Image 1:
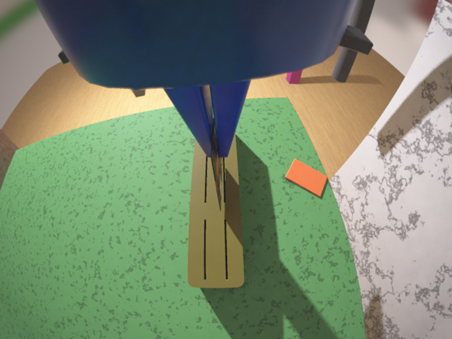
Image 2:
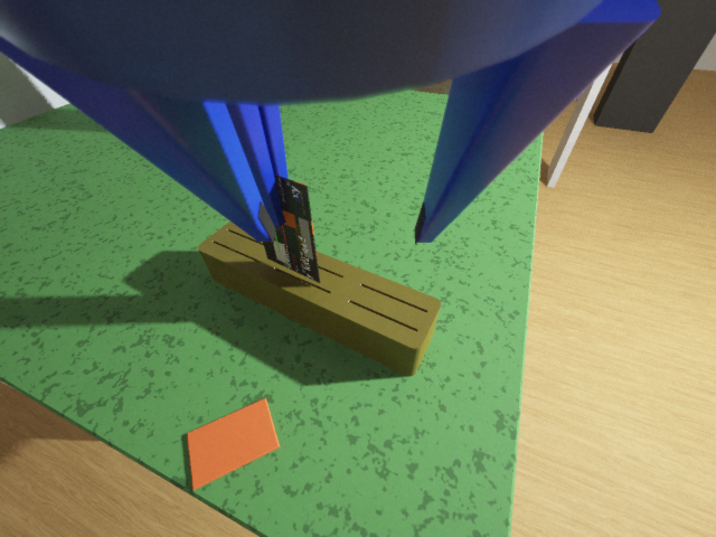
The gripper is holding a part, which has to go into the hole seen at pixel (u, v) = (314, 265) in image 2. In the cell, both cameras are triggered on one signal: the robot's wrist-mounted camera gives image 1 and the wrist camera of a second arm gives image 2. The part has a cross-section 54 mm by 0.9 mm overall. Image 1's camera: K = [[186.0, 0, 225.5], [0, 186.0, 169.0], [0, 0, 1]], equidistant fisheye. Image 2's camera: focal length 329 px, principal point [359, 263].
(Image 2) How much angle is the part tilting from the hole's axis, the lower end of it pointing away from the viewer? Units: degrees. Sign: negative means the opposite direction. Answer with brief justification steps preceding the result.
Lower end at [292, 270]
30 mm back along its center line: [287, 242]
If it were straight, that would be at [286, 242]
The difference has a component of 0.5 px away from the viewer
At about 0.88 px/mm, that's 0.5 / 0.88 = 0.6 mm
Its upper end leans asin(0.6 / 30) = 1° that way, so its lower end points toward the viewer
=> -1
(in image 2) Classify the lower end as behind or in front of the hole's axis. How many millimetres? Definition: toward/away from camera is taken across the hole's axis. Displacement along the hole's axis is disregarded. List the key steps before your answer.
Image 2: lower end at [292, 270], hole at [314, 265]
Image 1: lower end at [221, 184], hole at [206, 177]
Let g be the gap along the axis, d the offset away from image 2's camera, and s the offset to the right in image 2
s ≈ -17.9 mm
In image 2 it looks -1.2 mm out along the axis: 0.71 g + 0.71 d + 0.03 s = -1.2
In image 1 it looks -9.7 mm out along the axis: 0.49 g - 0.46 d + 0.74 s = -9.7
Solving: g = 3.3 mm, d = -4.2 mm
=> 4.2 mm in front
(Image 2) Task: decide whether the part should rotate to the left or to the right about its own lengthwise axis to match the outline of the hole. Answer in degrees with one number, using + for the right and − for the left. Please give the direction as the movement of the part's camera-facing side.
2
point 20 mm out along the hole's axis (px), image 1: [204, 167]
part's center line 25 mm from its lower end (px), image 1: [219, 171]
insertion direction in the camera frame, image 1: [0.01, 0.52, 0.85]
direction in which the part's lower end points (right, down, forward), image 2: [0.01, 0.72, 0.70]
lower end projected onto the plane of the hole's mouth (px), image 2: [293, 273]
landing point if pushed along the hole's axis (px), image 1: [221, 186]
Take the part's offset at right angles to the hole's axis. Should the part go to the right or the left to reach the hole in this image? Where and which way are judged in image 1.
The left
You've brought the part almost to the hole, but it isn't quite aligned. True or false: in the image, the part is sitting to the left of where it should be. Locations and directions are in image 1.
False
